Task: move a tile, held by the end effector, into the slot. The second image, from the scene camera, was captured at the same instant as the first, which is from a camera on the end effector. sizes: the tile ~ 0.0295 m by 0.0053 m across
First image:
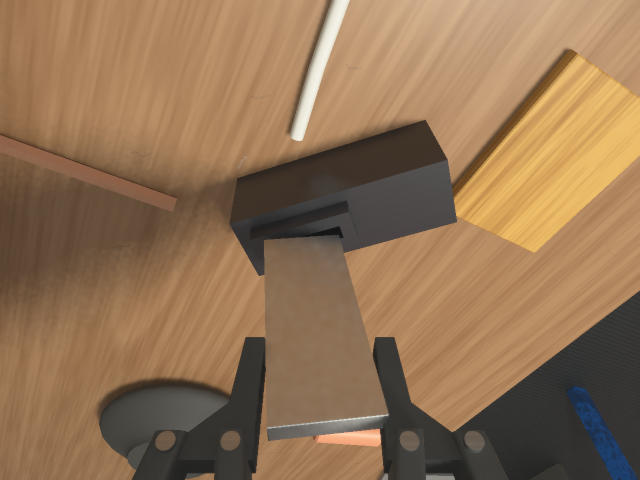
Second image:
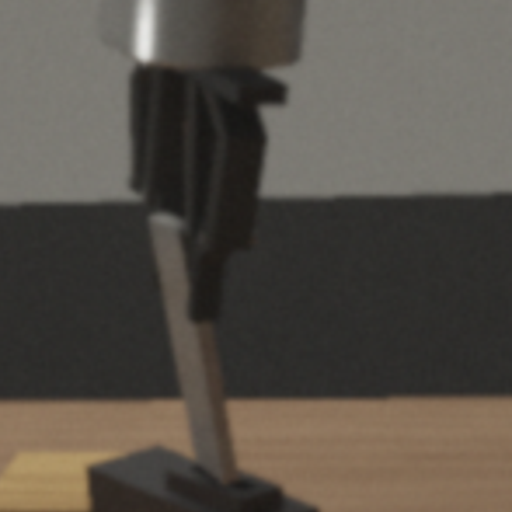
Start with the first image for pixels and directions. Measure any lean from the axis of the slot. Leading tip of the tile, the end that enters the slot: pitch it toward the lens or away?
Toward the lens
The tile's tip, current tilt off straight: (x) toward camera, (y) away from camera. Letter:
y
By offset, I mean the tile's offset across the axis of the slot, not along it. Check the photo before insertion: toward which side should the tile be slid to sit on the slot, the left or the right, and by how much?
The right, 1.4 mm
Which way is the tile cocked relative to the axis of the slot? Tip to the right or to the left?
Left
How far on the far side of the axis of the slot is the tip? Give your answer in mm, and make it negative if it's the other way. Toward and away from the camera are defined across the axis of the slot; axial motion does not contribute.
-2.4
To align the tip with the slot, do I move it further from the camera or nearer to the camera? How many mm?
2.4 mm further
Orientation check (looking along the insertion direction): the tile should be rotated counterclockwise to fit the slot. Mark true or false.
True
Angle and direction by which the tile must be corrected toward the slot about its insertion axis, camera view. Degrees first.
17° counterclockwise
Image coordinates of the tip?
(301, 242)
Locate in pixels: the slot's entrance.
(305, 242)
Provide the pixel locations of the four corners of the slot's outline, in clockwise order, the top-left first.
(267, 246), (339, 226), (343, 238), (272, 257)
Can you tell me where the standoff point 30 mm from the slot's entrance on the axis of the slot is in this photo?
(307, 296)
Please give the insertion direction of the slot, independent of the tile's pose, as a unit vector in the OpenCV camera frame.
[-0.05, -0.63, 0.77]
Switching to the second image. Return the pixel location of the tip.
(217, 471)
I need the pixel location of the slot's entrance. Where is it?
(222, 477)
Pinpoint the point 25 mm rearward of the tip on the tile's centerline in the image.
(203, 398)
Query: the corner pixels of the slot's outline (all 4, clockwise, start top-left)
(187, 468), (203, 463), (259, 485), (243, 490)
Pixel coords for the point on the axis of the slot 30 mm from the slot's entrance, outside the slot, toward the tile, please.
(218, 389)
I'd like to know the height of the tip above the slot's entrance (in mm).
2.9
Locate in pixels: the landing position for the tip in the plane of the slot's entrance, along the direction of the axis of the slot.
(217, 479)
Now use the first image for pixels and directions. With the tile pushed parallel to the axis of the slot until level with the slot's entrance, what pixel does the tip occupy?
(301, 238)
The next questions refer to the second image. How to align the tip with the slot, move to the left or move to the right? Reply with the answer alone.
Right
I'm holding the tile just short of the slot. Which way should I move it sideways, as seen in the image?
Right.
